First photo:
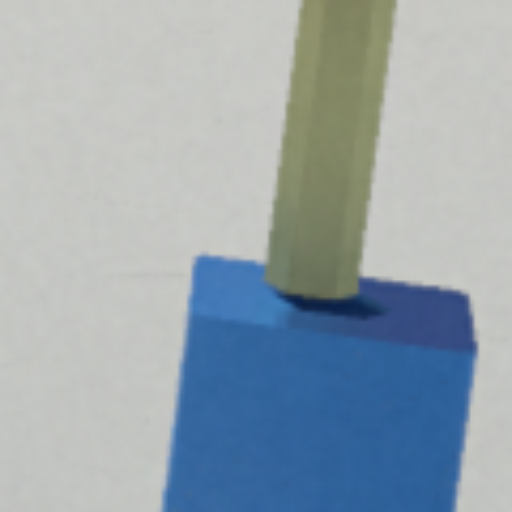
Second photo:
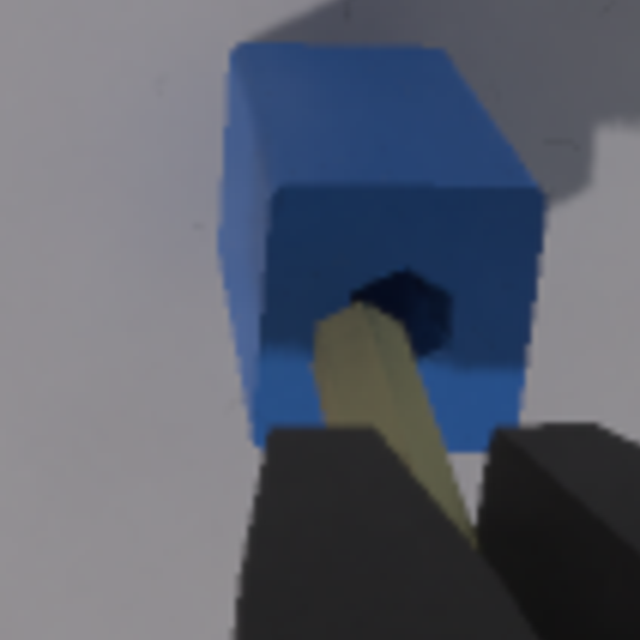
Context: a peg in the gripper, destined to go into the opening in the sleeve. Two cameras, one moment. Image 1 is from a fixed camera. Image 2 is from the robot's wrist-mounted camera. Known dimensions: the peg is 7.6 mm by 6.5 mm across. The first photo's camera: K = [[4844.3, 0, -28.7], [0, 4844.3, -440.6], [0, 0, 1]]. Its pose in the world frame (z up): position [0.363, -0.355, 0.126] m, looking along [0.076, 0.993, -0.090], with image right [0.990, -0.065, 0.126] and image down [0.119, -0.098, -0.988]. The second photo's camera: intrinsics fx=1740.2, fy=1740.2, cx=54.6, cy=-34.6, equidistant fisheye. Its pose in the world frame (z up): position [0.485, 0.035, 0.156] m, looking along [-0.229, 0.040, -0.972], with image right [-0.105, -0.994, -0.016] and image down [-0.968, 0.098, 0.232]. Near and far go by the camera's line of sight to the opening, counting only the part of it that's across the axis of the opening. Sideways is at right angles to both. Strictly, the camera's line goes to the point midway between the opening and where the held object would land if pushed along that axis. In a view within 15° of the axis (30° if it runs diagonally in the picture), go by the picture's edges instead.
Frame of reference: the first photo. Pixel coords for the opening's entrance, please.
[332, 302]

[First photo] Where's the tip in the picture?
[310, 287]

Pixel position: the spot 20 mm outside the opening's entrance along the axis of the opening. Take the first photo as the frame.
[366, 54]

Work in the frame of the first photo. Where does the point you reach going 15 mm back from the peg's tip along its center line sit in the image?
[335, 102]

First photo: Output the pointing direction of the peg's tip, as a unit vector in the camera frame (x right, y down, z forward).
[-0.13, 0.99, 0.07]

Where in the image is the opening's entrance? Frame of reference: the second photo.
[398, 323]

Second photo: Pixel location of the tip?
[356, 346]

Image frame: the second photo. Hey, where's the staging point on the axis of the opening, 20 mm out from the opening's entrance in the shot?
[448, 452]

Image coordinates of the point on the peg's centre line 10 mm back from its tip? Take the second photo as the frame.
[374, 407]

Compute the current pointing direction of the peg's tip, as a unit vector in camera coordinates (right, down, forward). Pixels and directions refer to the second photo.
[0.03, -0.23, 0.97]

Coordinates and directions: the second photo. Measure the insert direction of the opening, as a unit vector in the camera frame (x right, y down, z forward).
[0.02, -0.23, 0.97]

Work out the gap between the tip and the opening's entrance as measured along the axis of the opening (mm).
0.2

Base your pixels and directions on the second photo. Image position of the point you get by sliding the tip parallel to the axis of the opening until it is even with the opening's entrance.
[356, 344]

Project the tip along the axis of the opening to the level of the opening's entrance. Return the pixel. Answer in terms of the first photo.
[309, 290]

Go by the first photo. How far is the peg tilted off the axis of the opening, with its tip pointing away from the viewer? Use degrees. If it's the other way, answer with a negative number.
-1.0

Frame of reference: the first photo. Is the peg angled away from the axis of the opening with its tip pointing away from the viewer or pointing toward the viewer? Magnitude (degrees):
1.0° toward
